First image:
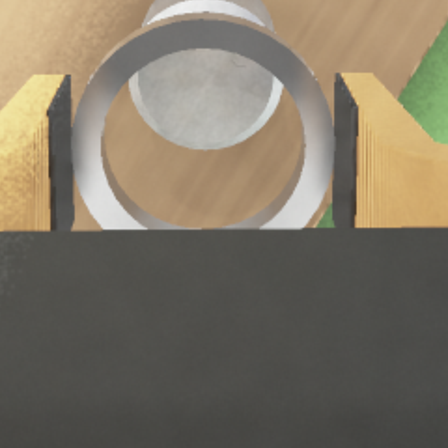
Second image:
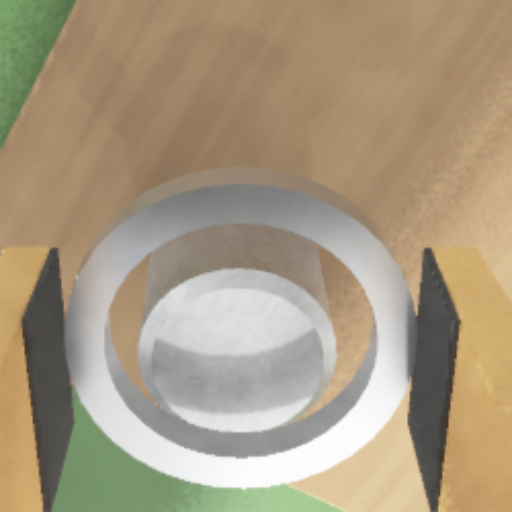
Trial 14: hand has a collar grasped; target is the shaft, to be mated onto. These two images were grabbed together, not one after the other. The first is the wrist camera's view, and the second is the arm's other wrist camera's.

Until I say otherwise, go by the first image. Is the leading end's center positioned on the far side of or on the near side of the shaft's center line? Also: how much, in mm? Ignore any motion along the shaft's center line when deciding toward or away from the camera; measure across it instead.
7.9 mm to the far side
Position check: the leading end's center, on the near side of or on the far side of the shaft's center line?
Far side
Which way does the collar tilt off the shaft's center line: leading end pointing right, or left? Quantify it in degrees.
1 degree left
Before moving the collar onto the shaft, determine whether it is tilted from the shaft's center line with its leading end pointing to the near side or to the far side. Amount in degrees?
1 degree to the near side
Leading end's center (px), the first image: (203, 135)
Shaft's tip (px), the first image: (205, 78)
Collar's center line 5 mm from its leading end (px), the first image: (203, 148)
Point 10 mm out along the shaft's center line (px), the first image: (204, 97)
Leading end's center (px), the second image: (240, 324)
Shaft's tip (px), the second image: (237, 364)
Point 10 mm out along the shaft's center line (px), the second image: (239, 413)
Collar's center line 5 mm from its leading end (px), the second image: (240, 347)
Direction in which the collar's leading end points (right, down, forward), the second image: [0.00, -0.46, 0.89]
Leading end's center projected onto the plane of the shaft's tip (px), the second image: (240, 307)
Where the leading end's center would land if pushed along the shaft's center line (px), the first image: (203, 127)
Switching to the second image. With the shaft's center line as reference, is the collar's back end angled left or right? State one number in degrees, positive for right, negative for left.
-1
